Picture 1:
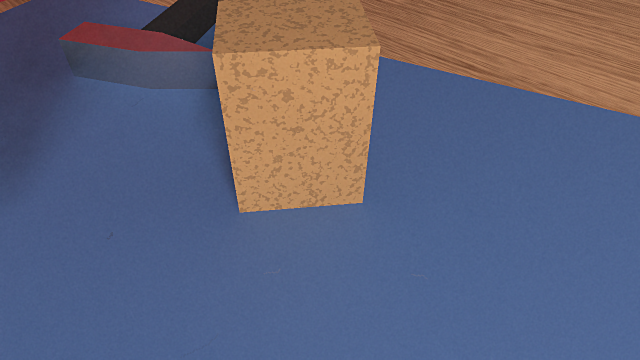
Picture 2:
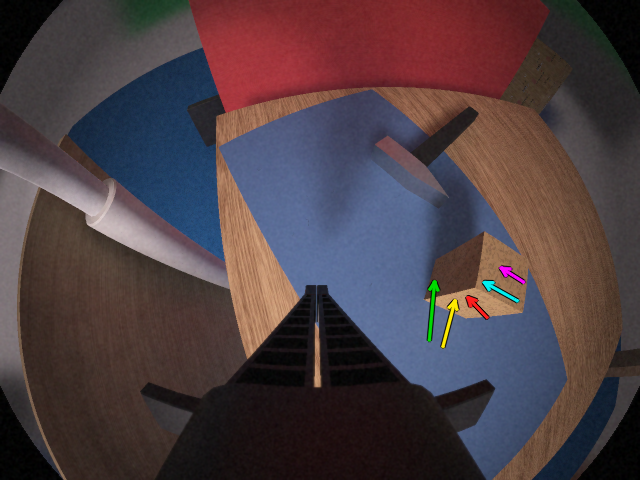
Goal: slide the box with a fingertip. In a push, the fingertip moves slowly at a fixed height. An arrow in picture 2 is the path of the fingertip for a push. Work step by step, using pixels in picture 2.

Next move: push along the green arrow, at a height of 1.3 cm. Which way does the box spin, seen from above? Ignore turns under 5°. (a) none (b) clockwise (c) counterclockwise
Center of mass: (475, 282)
Path: (429, 340) to (434, 281)
Looking along the push, its line passes 3.1 cm left of the center of mass.
Pushing on the left turns it clockwise.
Answer: b
